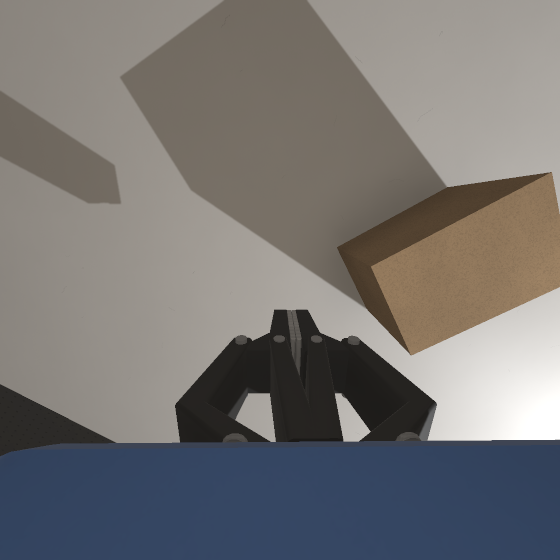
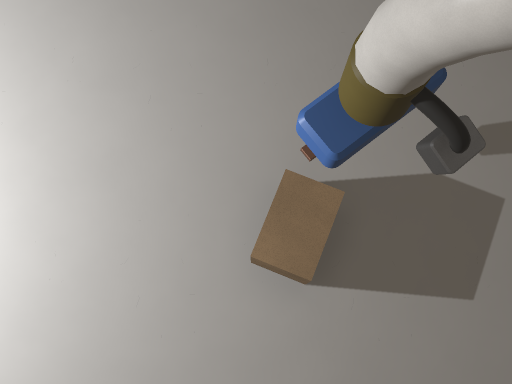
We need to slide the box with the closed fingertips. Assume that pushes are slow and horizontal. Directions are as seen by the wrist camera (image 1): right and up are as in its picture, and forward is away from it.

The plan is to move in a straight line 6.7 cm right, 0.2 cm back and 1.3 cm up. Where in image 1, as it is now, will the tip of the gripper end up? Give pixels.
[412, 303]

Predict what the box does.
It slides, and turns counterclockwise by about 5° (seen from above).

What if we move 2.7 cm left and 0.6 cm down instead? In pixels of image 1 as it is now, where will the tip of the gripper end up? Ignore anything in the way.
[242, 336]

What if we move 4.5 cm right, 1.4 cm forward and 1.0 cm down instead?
[361, 337]
